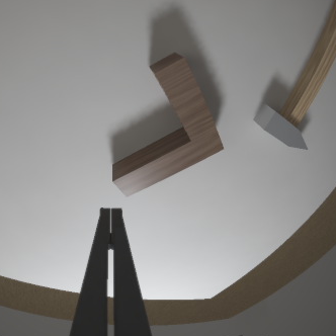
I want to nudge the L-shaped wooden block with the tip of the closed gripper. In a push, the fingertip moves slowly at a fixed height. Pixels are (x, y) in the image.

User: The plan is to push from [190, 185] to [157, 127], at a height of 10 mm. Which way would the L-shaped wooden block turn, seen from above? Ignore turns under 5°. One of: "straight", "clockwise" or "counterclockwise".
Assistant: clockwise
